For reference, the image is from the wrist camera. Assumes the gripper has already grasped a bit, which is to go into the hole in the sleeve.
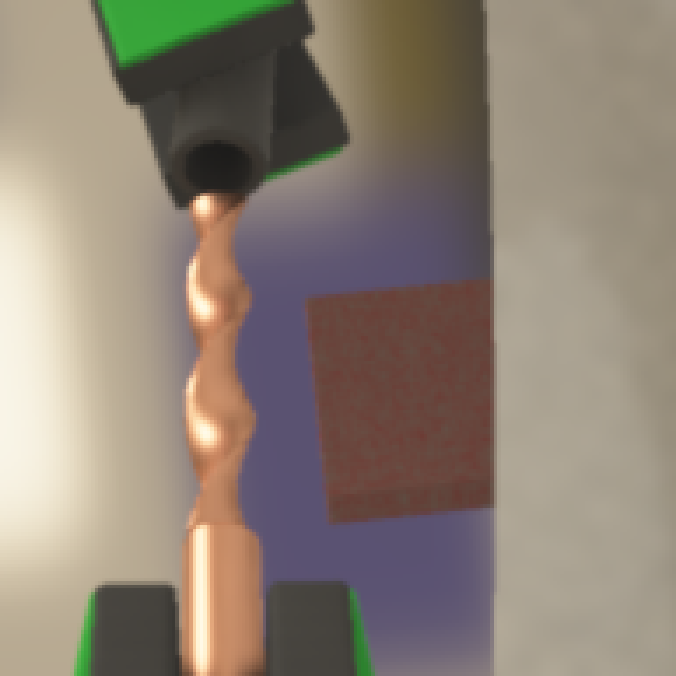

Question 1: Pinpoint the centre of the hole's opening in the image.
[218, 168]

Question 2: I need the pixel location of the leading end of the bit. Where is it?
[219, 203]

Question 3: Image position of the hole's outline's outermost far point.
[215, 193]

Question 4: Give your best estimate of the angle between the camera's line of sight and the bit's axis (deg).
38.6

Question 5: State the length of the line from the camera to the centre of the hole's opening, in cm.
16.0 cm

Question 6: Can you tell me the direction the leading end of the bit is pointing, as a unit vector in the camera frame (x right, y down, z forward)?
[-0.04, -0.83, 0.56]

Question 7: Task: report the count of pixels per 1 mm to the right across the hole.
8.0

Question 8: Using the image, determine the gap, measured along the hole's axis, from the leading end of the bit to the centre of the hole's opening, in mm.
2.1

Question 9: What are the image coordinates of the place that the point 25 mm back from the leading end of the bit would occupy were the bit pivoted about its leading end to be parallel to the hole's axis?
[205, 352]

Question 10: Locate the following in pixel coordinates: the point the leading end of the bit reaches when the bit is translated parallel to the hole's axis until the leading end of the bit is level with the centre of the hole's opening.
[220, 192]

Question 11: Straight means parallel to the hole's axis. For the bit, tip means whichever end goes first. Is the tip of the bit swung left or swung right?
It's swung left.

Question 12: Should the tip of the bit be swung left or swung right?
It should be swung right.

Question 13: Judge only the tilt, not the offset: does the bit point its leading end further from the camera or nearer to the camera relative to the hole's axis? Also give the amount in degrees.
4.5 deg further

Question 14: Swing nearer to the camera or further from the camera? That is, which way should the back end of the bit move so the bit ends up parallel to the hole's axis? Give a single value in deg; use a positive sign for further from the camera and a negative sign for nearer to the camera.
+4.5

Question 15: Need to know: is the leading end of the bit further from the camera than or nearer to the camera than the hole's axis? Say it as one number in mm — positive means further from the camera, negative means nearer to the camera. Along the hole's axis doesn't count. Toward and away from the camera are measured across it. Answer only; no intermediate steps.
+4.1

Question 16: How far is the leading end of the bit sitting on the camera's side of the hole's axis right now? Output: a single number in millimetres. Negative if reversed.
-4.1
